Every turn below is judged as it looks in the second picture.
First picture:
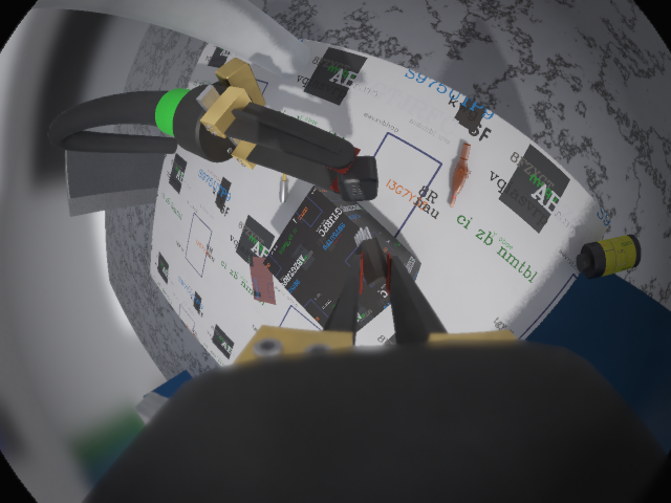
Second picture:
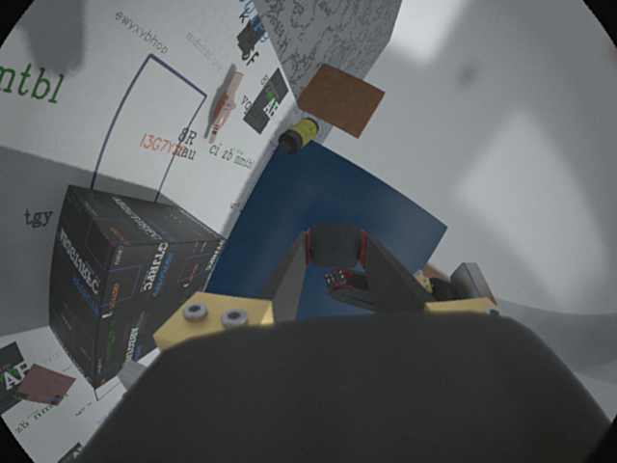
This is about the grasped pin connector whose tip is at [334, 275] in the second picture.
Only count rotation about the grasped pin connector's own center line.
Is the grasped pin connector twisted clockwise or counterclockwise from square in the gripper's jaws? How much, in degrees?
20° counterclockwise
